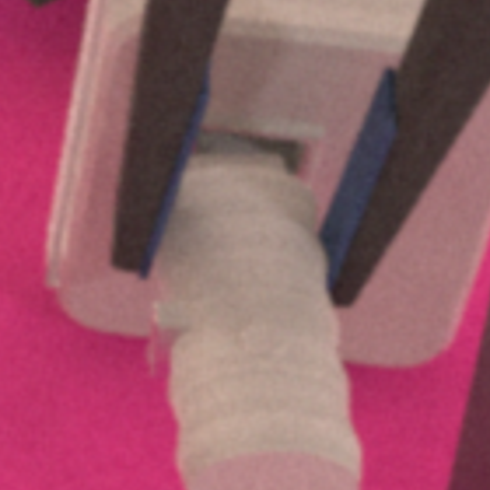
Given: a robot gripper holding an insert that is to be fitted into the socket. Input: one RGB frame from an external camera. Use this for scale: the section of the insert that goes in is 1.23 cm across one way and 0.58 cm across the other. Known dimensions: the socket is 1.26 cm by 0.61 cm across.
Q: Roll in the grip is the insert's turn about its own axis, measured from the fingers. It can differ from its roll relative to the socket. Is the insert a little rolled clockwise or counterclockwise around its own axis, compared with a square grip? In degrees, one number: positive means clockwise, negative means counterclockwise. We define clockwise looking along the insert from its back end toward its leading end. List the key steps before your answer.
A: Across its leading end, its midline runs from [176, 172] to [277, 172]
Square in the fingers, that would run from [177, 167] to [276, 177]
So it's rolled about 8° counterclockwise
Final answer: -8

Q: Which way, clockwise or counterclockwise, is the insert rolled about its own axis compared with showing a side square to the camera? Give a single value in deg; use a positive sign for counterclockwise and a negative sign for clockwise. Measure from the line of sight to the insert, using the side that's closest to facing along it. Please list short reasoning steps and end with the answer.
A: Across its leading end, its midline runs from [176, 172] to [277, 172]
Square to the camera, that would run from [176, 179] to [277, 165]
So it's rolled about 12° clockwise
Final answer: -12

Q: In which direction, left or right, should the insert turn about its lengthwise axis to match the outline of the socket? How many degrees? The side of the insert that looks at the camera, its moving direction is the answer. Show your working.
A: Across its leading end, its midline runs from [176, 172] to [277, 172]
Matched to the socket, that would run from [176, 170] to [277, 175]
So it's rolled about 3° left
Final answer: 3° right

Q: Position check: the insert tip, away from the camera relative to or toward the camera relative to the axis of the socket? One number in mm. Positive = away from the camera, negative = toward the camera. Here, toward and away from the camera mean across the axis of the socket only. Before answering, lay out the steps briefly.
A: Leading end at [227, 172], socket at [248, 156]
Gap along the axis ≈ 4.9 mm
Pushed straight in, it lands at [227, 142]
Its miss has a component of 14.2 px toward the camera
Scale that way ≈ 5.82 px/mm
Offset = 14.2 / 5.82 = 2.4 mm
Final answer: -2.4

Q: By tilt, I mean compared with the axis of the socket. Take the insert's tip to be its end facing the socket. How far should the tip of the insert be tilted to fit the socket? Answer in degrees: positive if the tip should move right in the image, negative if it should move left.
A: +6°

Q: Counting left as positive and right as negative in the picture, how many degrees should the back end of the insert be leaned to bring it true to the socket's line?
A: 6°

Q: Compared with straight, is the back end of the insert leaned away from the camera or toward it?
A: Toward the camera

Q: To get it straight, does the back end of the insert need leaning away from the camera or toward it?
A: Away from the camera
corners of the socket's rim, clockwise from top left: [198, 132], [306, 145], [297, 180], [190, 168]
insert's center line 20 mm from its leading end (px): [245, 295]
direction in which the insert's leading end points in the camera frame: [0.04, -0.69, 0.73]
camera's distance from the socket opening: 35.9 cm
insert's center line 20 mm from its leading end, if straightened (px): [224, 303]
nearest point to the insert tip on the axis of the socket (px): [247, 187]
